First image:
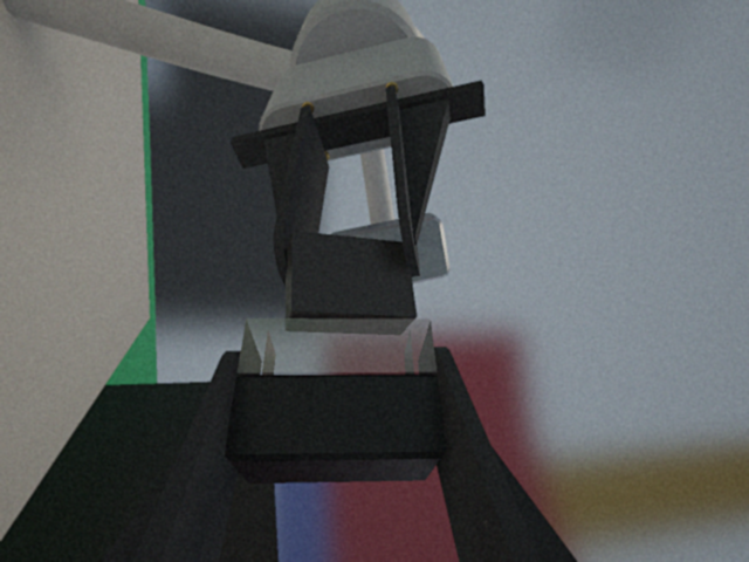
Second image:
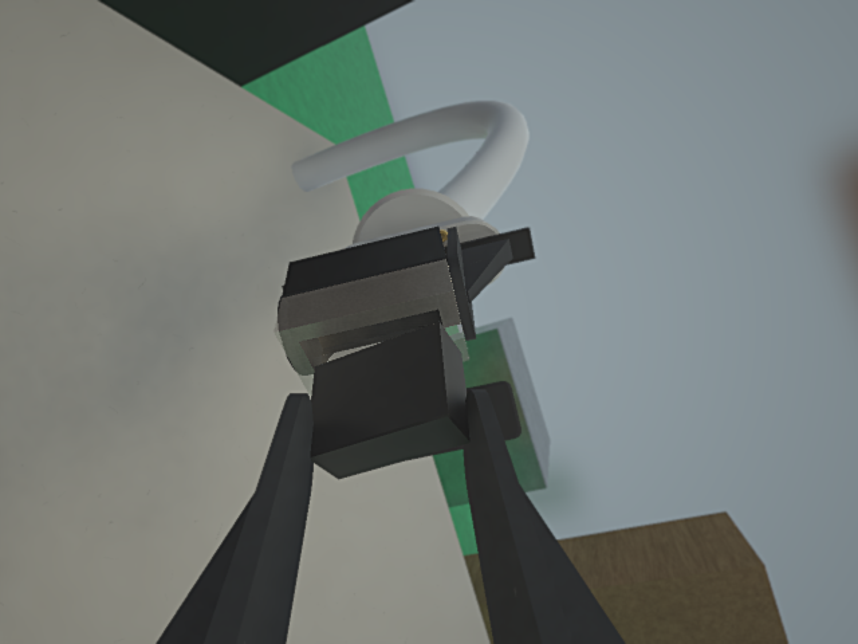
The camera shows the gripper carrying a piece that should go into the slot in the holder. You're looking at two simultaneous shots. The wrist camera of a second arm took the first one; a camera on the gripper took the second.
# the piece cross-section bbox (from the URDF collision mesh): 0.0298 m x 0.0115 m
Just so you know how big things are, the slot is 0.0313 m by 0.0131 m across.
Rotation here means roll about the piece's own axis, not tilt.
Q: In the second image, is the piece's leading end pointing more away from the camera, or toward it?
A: Away
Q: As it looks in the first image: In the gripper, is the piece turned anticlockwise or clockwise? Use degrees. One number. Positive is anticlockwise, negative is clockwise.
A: -29
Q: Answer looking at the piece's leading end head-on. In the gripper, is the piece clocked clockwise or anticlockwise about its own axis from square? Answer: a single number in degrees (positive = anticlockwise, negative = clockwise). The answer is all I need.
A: -29
